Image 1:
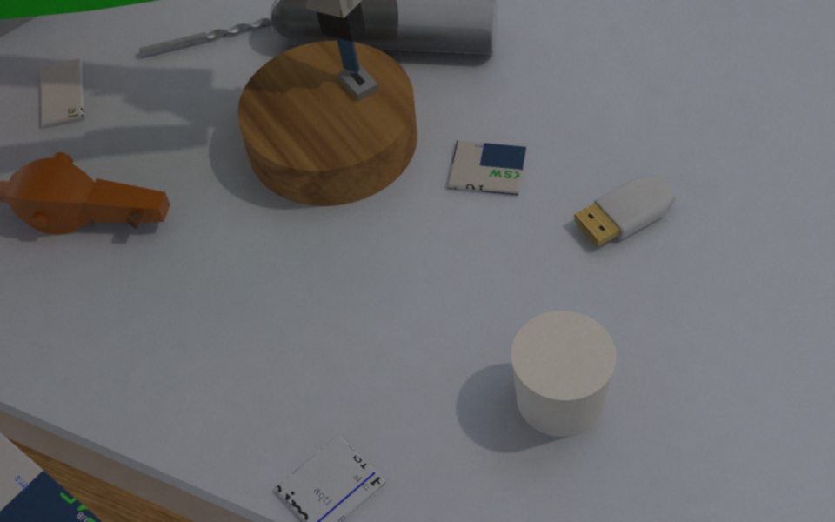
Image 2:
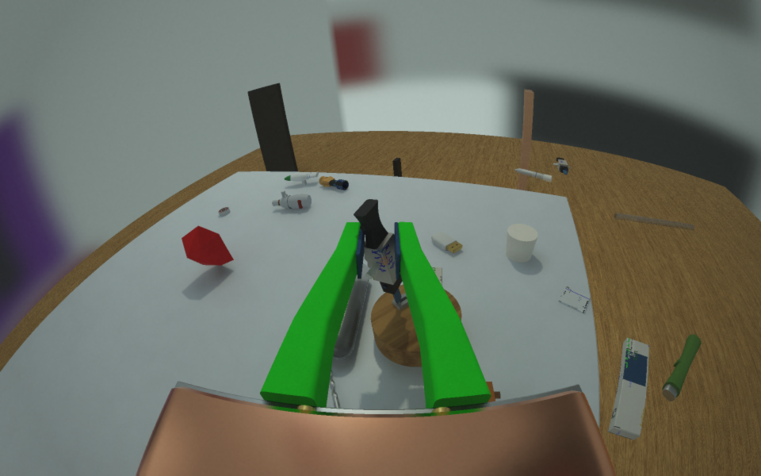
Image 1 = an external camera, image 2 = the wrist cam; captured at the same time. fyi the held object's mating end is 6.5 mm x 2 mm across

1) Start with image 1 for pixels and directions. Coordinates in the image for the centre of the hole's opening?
x=357, y=78

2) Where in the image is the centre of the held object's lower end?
x=352, y=69

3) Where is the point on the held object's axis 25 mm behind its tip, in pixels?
x=338, y=10

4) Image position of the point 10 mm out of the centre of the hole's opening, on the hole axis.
x=354, y=58

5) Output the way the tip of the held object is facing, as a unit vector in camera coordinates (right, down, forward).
[0.15, 0.70, 0.70]

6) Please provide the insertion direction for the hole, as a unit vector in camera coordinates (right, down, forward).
[0.07, 0.58, 0.81]

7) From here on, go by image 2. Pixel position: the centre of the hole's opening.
x=403, y=299

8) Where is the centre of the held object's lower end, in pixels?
x=398, y=300

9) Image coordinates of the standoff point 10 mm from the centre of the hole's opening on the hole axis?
x=402, y=289

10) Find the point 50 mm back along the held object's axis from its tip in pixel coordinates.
x=380, y=248

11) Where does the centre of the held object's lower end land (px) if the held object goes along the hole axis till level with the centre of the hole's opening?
x=398, y=301

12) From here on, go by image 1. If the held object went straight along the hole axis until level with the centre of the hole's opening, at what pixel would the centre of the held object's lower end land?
x=352, y=71

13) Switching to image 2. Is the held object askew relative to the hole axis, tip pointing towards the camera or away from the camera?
away

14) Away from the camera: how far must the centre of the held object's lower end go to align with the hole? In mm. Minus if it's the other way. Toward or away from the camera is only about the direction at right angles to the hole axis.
1.9

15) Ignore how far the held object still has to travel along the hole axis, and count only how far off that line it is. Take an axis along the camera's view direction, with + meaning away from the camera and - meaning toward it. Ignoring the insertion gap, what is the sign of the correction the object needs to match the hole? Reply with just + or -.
+

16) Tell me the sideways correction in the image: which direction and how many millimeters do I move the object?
Right, 3.4 mm

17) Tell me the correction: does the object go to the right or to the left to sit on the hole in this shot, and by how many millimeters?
To the right, 3.4 millimeters

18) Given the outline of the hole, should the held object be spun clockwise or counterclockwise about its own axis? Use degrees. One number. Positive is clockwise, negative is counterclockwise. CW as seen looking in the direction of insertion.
26

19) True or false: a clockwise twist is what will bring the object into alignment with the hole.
True
